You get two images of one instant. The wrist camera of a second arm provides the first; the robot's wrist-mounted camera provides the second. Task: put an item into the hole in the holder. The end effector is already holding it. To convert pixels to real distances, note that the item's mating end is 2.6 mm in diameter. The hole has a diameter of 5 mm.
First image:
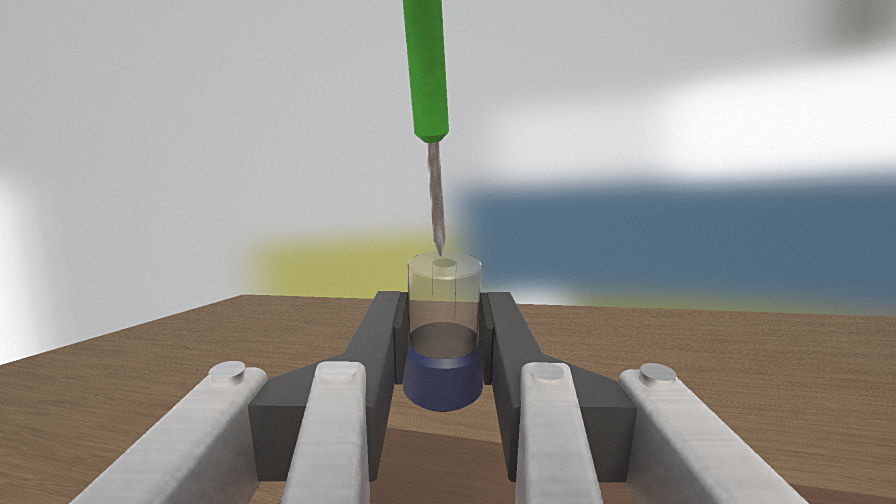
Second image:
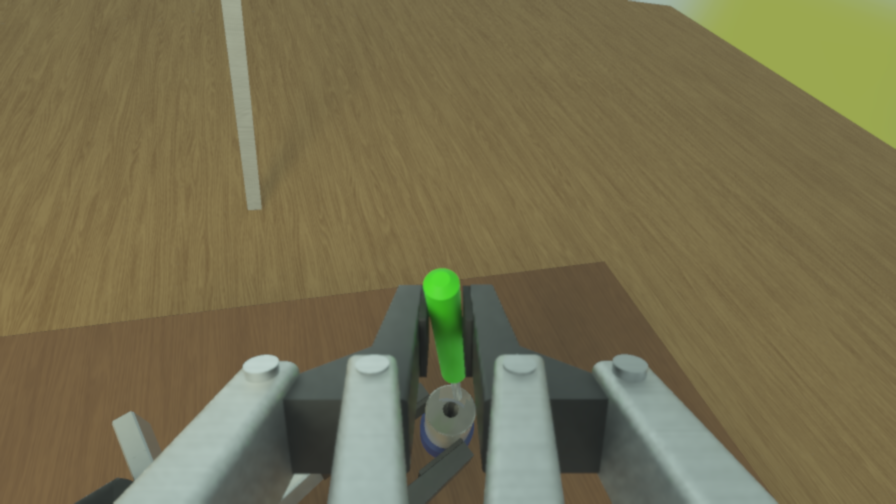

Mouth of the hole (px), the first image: x=444, y=262

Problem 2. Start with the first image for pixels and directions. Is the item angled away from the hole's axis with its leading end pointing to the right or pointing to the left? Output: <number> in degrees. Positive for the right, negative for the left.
4

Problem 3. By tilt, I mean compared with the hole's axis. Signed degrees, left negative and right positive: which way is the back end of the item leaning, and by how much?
-4°
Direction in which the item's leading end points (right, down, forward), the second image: [0.06, 0.56, 0.83]

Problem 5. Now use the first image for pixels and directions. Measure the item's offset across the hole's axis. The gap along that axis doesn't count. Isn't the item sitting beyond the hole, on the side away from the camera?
Yes
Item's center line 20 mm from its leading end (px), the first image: x=434, y=165
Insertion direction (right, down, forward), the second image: [-0.06, 0.55, 0.83]
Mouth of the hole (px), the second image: x=450, y=409
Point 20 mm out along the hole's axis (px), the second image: x=455, y=389
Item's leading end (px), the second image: x=458, y=400

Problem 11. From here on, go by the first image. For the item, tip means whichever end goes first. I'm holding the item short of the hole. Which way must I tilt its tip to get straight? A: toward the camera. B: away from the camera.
A

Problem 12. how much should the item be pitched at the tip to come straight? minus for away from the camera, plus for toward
+5°
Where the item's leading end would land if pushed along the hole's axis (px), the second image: x=458, y=400
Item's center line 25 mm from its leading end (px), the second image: x=454, y=373
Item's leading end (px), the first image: x=440, y=255
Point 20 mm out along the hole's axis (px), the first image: x=445, y=167
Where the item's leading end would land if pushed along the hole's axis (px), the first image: x=440, y=256

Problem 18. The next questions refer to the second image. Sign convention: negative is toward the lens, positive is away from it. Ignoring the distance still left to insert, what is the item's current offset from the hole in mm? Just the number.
3.3

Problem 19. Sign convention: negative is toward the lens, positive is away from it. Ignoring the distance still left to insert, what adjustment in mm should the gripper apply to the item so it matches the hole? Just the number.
-3.3

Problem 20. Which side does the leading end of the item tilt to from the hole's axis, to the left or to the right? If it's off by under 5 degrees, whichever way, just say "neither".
Right

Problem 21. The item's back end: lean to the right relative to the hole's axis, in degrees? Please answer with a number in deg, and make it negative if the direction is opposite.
-7
